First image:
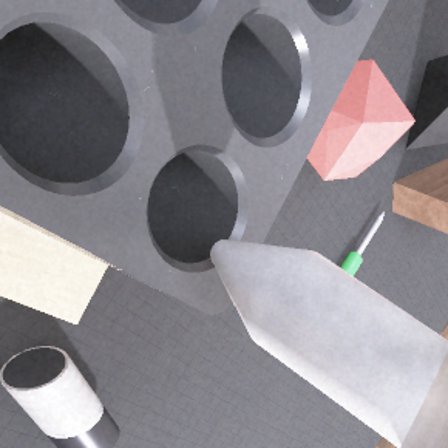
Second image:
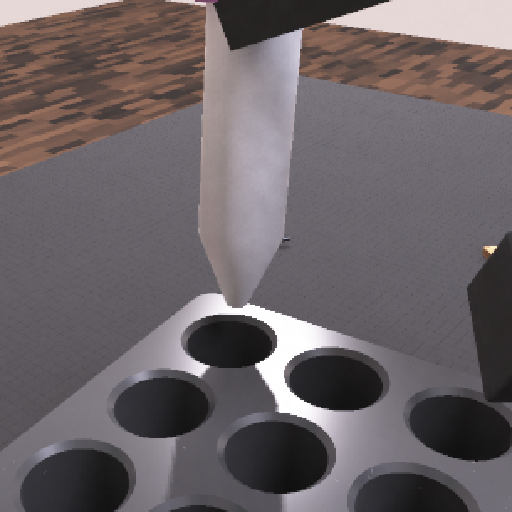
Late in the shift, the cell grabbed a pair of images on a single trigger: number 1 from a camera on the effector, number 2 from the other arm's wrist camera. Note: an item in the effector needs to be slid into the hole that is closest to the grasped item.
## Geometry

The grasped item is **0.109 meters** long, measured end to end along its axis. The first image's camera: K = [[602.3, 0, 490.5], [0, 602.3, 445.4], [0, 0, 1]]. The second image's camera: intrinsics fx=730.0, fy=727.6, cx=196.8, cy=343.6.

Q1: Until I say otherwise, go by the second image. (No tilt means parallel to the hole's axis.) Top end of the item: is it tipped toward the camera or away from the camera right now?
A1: away

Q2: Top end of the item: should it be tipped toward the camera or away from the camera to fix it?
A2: toward

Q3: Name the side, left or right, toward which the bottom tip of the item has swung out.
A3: left
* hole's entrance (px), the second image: (229, 339)
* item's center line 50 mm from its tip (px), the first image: (361, 350)
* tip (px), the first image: (221, 251)
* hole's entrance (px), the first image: (201, 211)
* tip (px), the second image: (236, 304)
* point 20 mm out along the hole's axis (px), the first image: (259, 237)
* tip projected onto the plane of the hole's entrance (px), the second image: (236, 328)

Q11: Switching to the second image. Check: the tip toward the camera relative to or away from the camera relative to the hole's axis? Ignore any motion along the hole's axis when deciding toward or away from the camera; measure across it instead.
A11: away

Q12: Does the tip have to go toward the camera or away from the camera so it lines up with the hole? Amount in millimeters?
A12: toward, 7.2 mm
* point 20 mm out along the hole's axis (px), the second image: (229, 289)
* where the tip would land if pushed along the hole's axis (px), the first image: (193, 238)

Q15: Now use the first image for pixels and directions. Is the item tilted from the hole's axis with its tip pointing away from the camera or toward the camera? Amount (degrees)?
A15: toward, 1°
